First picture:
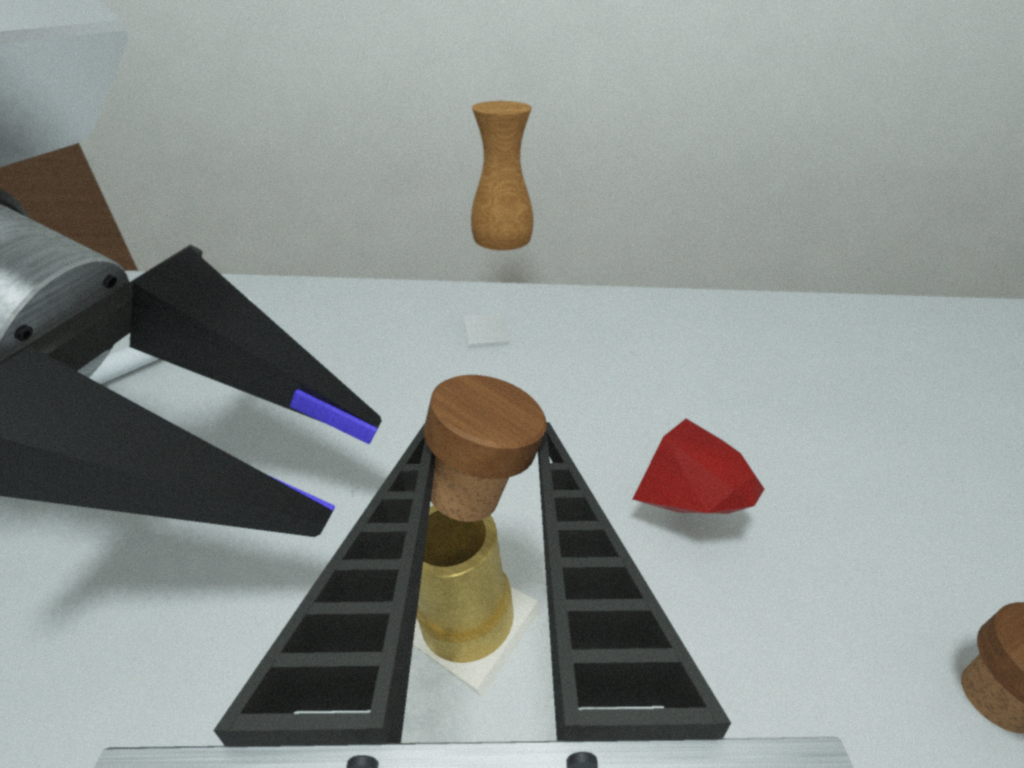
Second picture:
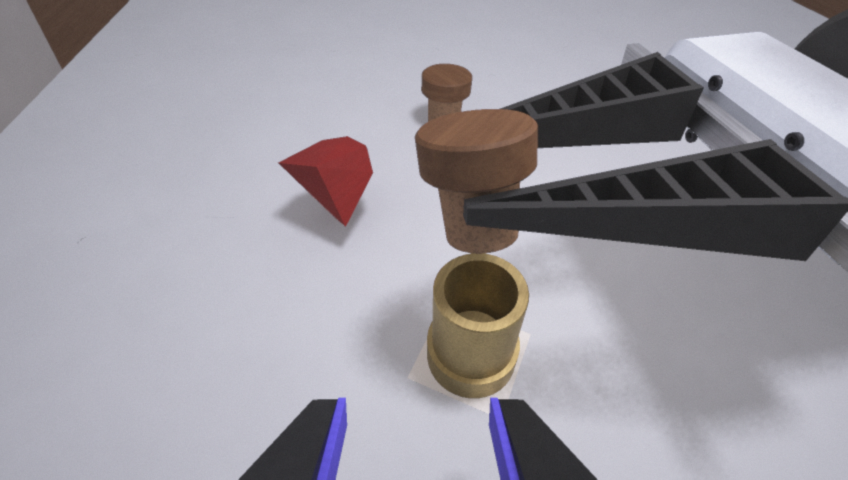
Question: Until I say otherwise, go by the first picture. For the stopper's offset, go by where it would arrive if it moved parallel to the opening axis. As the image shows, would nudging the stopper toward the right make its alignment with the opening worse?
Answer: Yes
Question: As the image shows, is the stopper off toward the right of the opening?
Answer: Yes
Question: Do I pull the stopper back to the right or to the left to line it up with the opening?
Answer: left
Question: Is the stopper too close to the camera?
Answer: Yes.
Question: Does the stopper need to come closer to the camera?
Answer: No.
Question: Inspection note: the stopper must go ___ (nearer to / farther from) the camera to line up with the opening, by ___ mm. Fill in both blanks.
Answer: Farther from, 2 mm
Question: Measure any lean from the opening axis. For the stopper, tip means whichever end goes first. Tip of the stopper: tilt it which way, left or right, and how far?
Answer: 20° to the right
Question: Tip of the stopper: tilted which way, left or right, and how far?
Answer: 20° to the left
